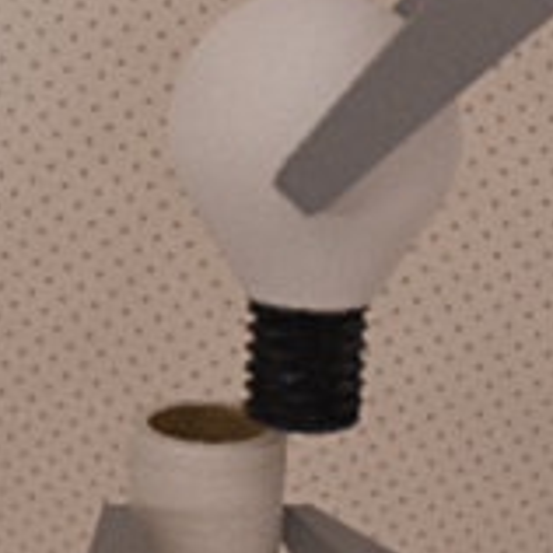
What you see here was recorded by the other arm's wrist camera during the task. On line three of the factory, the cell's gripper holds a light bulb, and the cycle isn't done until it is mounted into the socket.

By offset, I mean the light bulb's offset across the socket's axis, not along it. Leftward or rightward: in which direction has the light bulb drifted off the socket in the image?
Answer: Rightward
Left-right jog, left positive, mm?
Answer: 13 mm
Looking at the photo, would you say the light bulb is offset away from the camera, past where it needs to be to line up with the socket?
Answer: No
